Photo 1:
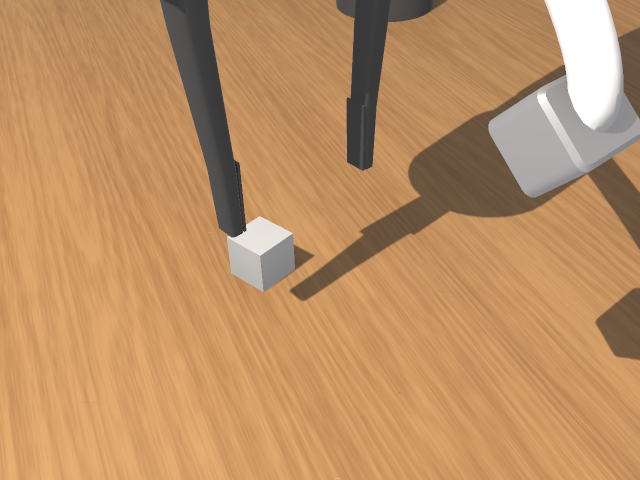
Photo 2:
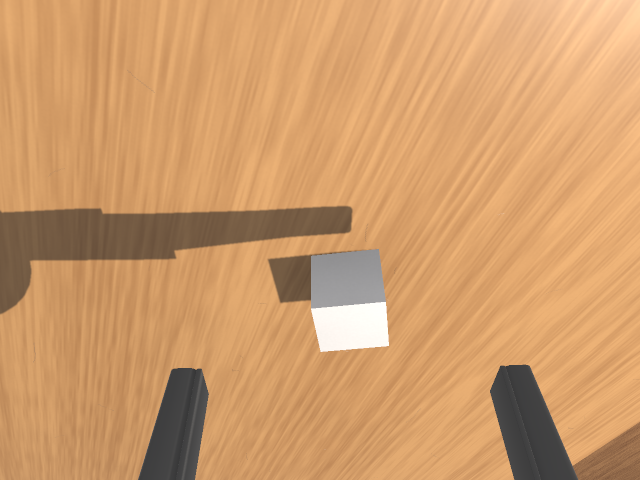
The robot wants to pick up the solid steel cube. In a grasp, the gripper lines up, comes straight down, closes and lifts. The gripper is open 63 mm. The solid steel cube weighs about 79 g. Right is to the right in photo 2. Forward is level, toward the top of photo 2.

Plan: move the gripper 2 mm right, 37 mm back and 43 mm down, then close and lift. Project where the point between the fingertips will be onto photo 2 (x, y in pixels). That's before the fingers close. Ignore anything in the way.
[345, 324]

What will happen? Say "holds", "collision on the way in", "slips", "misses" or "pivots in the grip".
holds

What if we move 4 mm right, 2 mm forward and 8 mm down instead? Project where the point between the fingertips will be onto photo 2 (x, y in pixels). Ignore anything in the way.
[367, 345]

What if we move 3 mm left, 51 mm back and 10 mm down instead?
[330, 443]

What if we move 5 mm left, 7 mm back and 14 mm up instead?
[327, 456]

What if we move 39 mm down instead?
[342, 253]

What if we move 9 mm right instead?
[393, 379]

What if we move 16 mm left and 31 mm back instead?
[284, 444]
